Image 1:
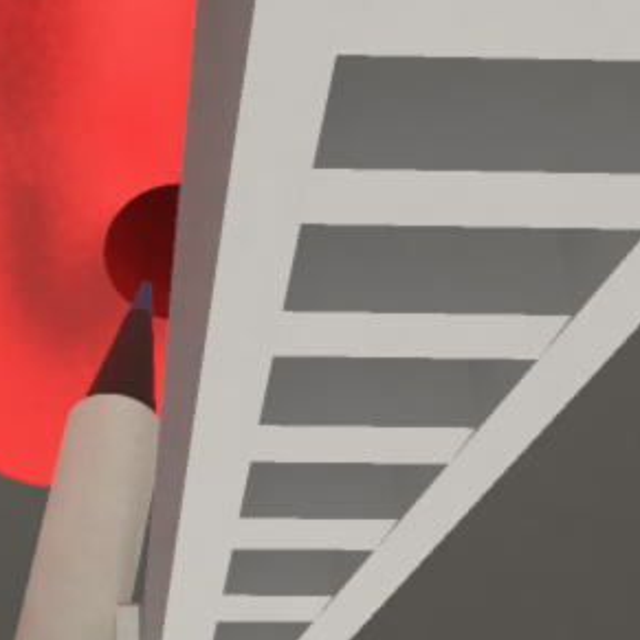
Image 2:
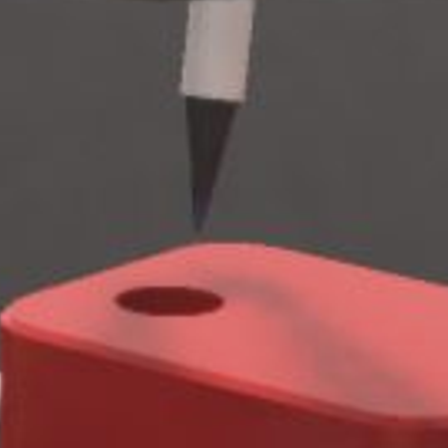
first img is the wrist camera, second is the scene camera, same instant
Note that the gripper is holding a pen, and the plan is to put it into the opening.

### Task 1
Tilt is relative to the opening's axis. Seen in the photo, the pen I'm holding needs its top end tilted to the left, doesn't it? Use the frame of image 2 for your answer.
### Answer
Yes
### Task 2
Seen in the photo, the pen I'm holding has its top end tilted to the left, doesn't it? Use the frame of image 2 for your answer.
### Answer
No
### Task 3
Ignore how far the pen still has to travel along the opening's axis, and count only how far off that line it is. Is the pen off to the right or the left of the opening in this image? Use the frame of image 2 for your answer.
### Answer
The right
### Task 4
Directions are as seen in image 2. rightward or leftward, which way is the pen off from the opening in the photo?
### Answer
rightward
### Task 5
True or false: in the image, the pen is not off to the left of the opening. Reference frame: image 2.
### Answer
True
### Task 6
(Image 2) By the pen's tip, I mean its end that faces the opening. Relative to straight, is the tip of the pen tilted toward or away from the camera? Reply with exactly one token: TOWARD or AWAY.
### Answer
TOWARD
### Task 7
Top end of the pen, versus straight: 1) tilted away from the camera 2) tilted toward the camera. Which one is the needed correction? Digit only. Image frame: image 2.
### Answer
2
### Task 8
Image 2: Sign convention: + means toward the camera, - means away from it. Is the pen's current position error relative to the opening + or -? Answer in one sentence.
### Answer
The error is +.
